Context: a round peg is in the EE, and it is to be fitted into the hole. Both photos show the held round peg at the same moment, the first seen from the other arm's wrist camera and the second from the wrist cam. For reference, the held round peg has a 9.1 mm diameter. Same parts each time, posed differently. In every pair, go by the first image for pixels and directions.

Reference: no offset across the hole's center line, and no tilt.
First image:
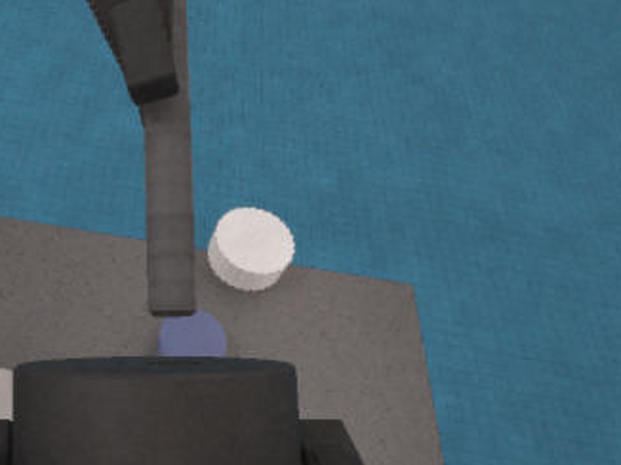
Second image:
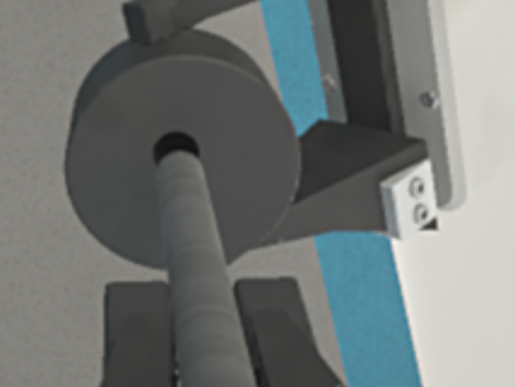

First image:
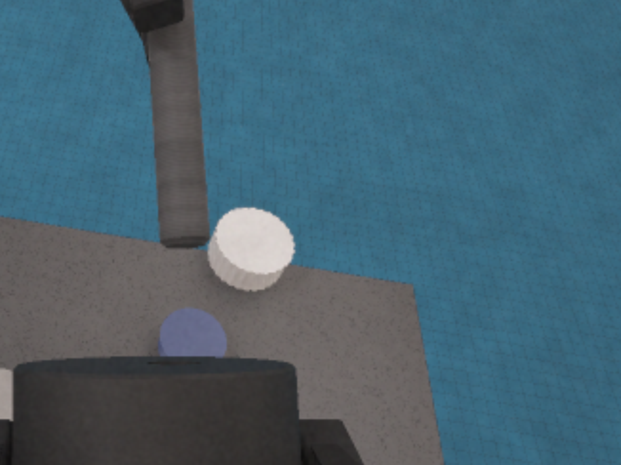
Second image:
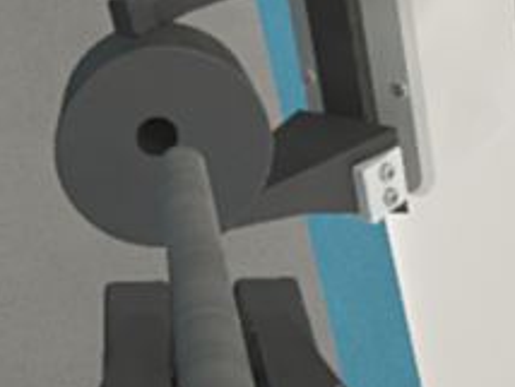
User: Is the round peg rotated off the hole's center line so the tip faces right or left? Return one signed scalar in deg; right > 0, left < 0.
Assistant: 2
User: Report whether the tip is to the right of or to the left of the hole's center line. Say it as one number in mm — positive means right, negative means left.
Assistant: 2.7
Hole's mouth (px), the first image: (173, 362)
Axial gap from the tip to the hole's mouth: 21.1 mm

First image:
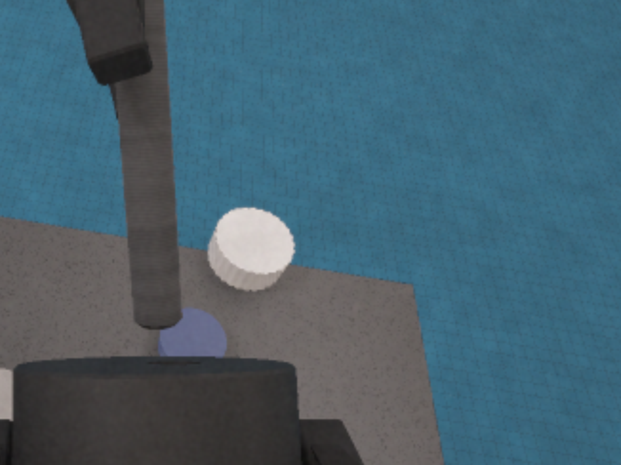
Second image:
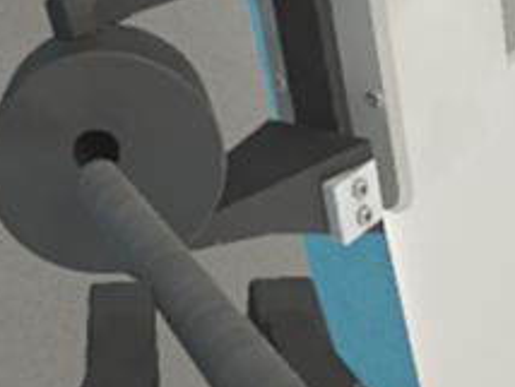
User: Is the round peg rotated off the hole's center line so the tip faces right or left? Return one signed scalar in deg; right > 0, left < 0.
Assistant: 2
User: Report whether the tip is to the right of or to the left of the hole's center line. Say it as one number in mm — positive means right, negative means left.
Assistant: -2.7
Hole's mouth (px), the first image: (173, 362)
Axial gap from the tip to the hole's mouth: 7.3 mm

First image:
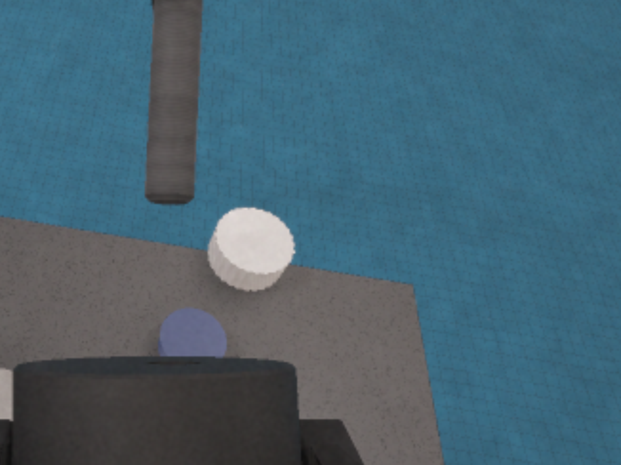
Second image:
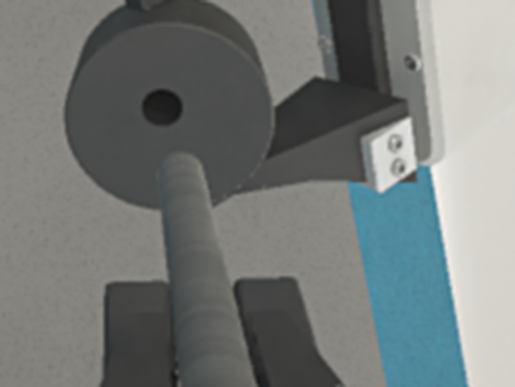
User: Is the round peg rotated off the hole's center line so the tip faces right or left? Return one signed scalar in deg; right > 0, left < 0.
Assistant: -4
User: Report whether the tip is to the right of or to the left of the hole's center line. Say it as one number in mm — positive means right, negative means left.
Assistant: -0.1
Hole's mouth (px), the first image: (173, 362)
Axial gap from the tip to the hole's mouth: 29.3 mm
